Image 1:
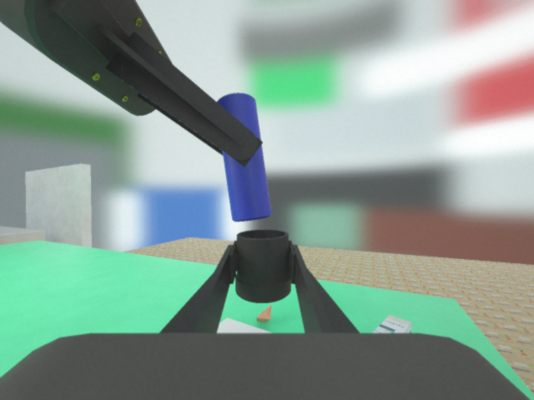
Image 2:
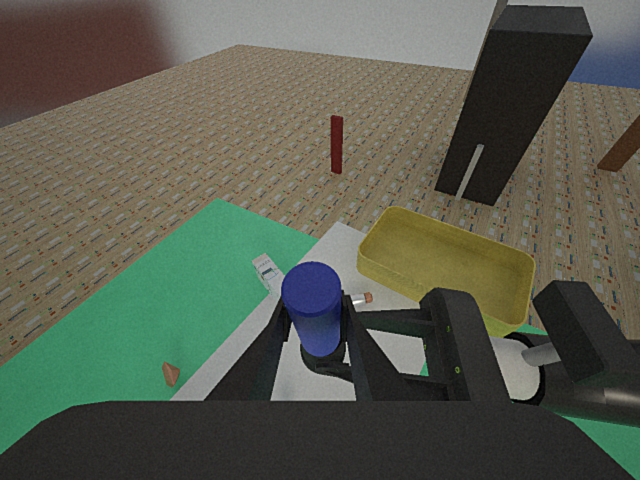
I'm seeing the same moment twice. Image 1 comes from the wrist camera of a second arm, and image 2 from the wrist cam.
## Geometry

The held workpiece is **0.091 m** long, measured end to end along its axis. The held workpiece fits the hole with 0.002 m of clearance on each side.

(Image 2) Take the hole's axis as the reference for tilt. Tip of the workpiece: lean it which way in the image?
Left
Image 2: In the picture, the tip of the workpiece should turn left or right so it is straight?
left
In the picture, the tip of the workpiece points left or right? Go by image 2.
right
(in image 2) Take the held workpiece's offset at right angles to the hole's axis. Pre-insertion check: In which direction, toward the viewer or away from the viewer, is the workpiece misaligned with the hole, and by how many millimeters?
Toward the viewer, 7.7 mm
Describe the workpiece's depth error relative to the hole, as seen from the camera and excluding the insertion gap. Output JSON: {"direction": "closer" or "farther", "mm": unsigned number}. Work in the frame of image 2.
{"direction": "closer", "mm": 7.7}
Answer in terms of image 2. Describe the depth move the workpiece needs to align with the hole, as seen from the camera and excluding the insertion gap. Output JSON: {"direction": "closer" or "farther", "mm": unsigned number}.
{"direction": "farther", "mm": 7.7}
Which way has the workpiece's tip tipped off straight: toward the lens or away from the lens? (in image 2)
Away from the lens, by 7°.
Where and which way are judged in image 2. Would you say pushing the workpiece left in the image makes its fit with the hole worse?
Yes
